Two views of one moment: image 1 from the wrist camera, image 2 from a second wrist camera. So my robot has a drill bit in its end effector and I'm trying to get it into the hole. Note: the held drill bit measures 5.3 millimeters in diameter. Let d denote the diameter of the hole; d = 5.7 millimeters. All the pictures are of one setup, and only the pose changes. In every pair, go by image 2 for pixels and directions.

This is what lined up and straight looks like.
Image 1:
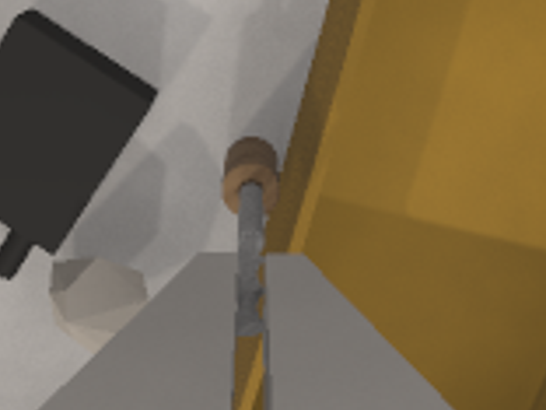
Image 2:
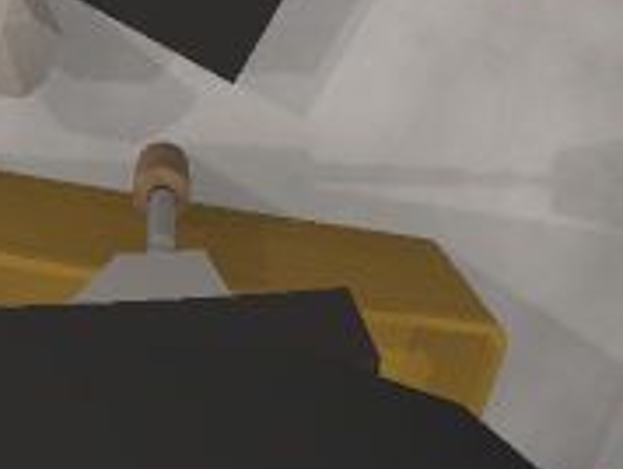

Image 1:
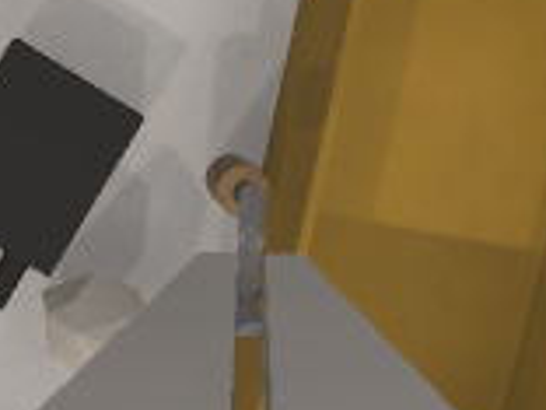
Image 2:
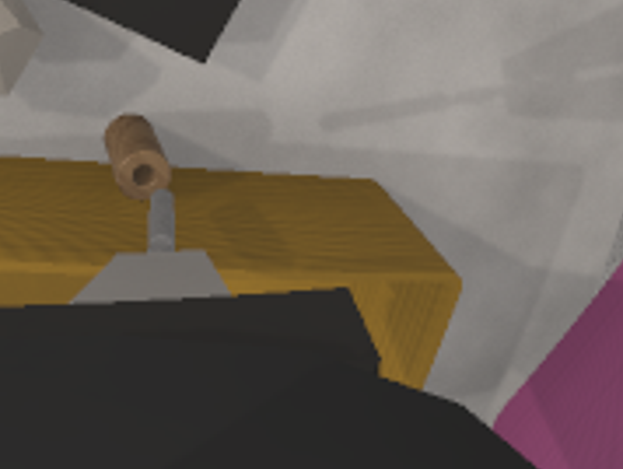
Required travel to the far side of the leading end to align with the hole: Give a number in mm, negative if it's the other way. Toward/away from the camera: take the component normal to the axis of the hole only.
0.8

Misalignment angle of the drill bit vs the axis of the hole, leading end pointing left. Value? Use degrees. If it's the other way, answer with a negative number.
-7

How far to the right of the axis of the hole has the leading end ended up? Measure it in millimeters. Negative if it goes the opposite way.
1.9

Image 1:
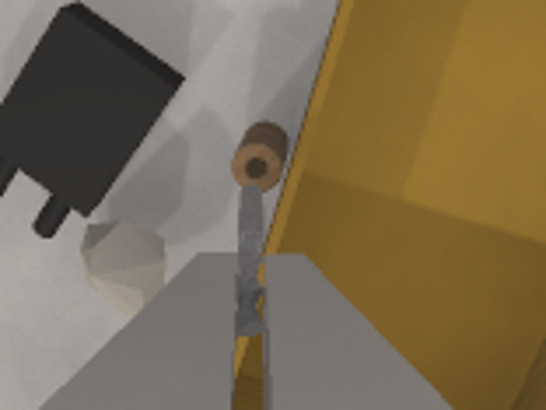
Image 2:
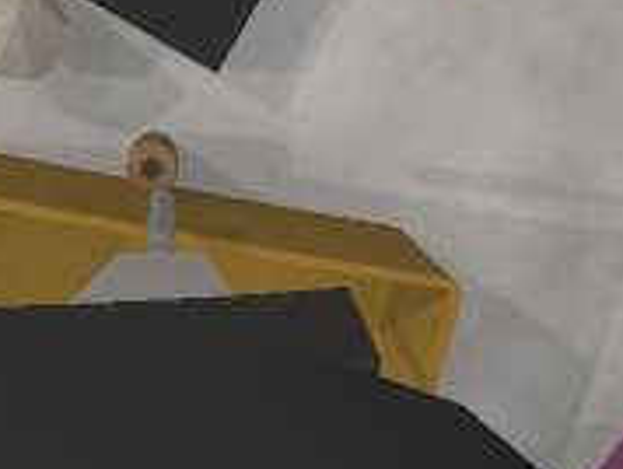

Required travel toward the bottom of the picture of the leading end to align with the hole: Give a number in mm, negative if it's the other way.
-1.5

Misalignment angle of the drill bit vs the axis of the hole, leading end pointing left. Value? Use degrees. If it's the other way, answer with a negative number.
0

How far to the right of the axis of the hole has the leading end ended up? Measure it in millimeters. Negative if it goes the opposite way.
2.8

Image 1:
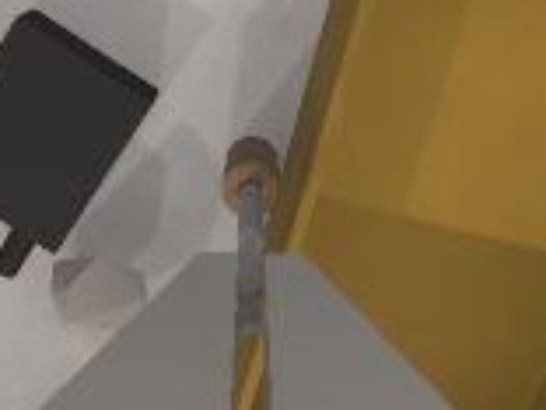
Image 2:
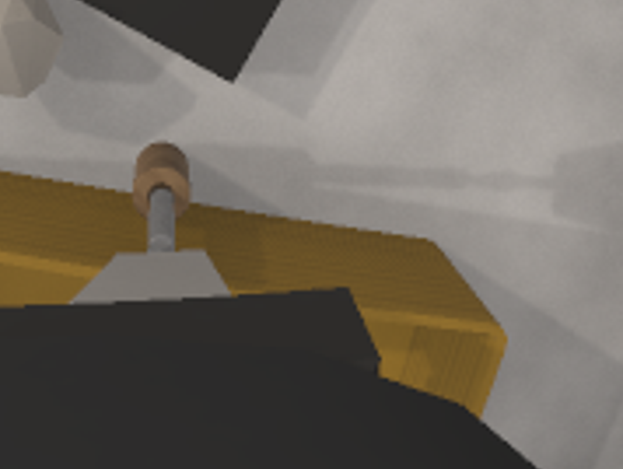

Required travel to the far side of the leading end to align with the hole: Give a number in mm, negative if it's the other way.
-0.1

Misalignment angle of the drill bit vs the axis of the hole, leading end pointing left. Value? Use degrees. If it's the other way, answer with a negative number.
0

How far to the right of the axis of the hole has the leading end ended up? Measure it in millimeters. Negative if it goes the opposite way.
0.1
